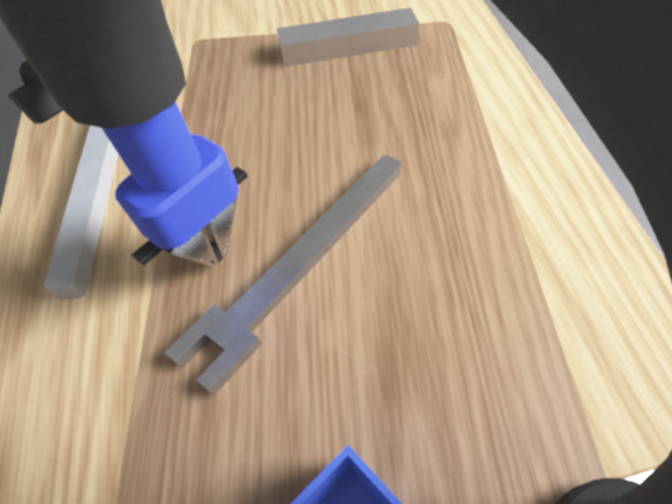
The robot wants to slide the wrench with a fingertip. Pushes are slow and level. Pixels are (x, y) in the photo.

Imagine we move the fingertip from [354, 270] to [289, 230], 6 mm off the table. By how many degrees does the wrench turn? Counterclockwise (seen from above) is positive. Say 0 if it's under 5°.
19
